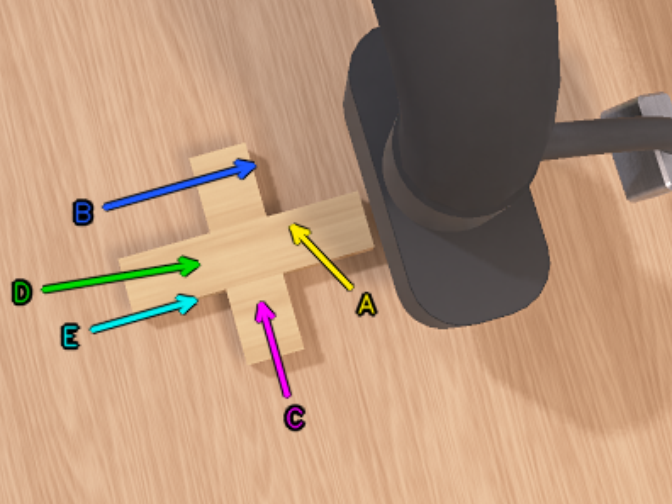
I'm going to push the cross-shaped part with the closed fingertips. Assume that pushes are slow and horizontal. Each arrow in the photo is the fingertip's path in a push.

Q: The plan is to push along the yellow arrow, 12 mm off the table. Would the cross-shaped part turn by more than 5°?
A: Yes.
